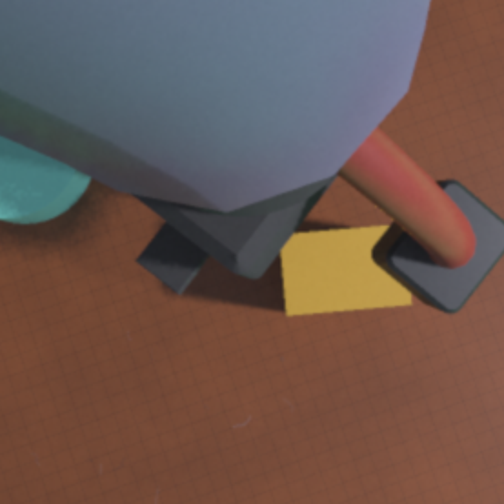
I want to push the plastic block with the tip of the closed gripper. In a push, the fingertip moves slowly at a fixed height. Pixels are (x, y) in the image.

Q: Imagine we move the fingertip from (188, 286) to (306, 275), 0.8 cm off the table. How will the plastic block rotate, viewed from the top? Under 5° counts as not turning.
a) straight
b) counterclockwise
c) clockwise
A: a
